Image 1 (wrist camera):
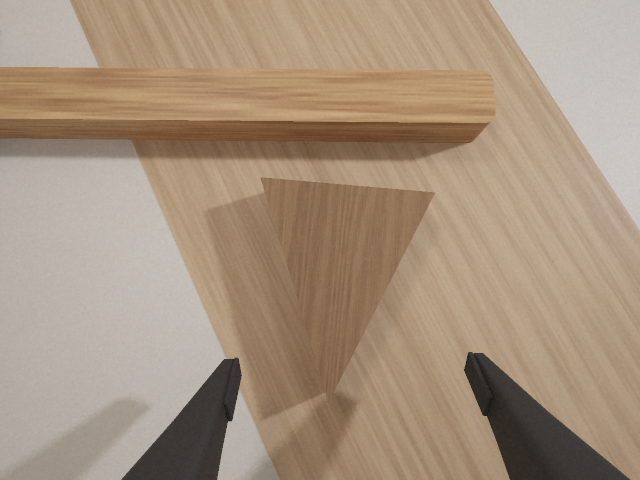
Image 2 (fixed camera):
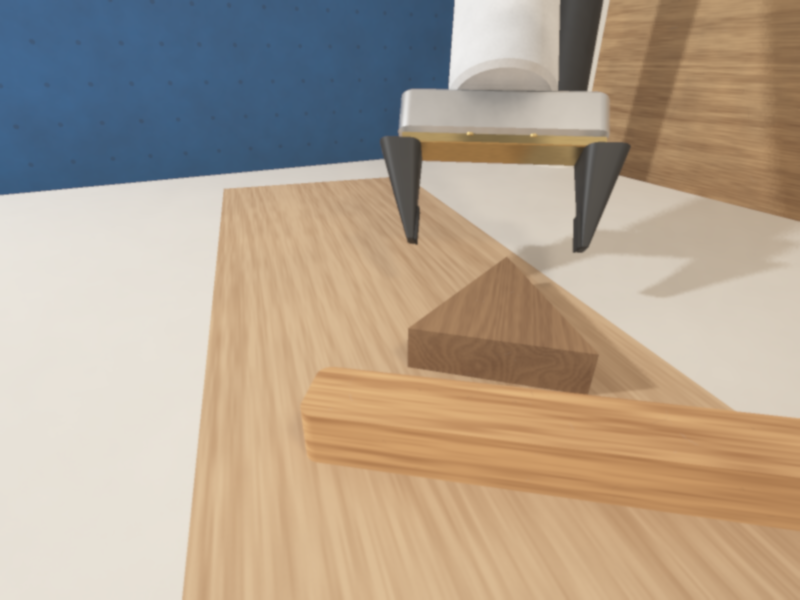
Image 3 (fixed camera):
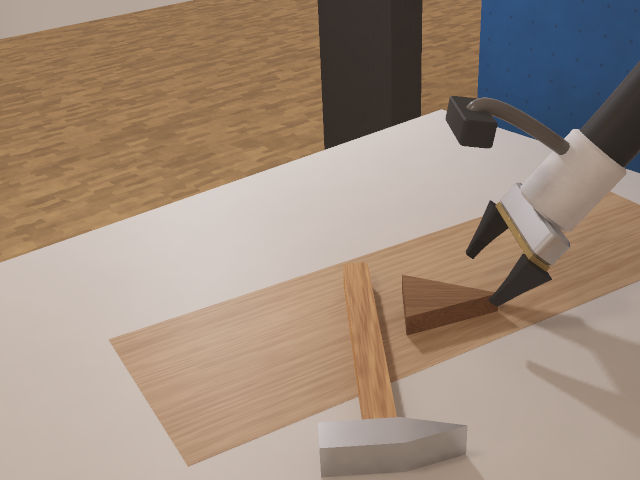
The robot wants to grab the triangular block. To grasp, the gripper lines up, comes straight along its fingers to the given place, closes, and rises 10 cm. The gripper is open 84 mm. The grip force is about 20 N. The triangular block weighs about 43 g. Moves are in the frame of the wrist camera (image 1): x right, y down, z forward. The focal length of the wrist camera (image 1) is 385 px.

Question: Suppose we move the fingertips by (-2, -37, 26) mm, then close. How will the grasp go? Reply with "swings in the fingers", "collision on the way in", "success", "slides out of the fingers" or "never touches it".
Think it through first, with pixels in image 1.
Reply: Open fingertips: (248, 262) and (439, 258)
Their height above the table: 14 mm
Way in: clear.
The fingers overlap it by 13 mm from their tips.
Width at the pads: 51 mm
Once gripped, the pads press on it about 25° from head-on.
Weight: about 43 g
Center of mass: (340, 256)
The pads can hold that.
Answer: success
